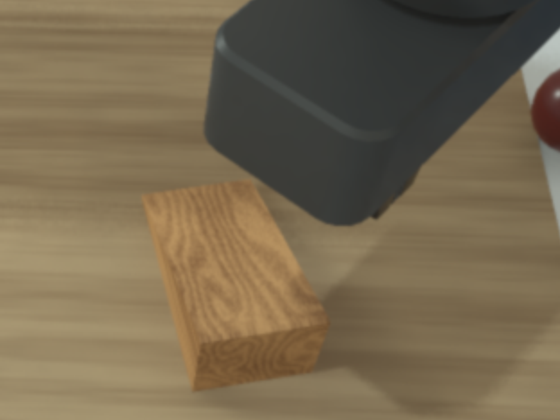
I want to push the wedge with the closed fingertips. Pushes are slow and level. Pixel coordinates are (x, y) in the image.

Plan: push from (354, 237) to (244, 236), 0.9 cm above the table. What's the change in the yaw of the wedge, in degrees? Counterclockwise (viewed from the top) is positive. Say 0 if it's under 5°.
31
